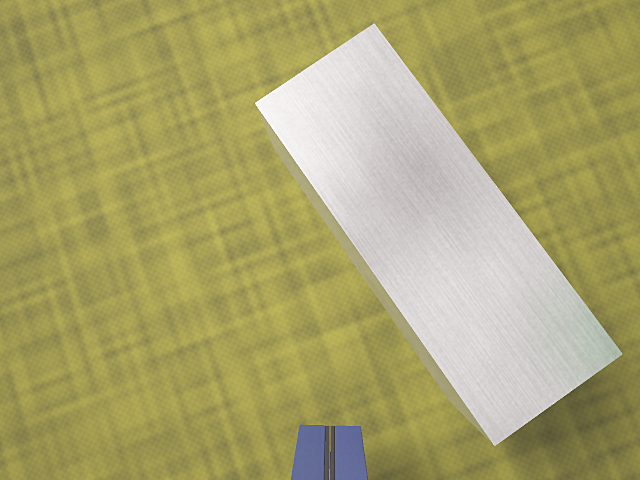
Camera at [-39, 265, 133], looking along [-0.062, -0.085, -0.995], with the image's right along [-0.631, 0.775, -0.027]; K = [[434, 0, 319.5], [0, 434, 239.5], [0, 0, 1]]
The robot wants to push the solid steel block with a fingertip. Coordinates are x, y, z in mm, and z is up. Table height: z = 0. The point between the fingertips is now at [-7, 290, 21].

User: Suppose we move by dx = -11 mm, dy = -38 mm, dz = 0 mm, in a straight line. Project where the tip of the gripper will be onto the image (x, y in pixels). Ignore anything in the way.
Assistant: [242, 316]

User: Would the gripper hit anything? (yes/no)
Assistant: no

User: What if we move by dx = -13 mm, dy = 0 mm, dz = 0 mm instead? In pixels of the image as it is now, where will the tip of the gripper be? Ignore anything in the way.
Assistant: [363, 408]

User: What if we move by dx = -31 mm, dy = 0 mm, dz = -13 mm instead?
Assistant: [398, 345]
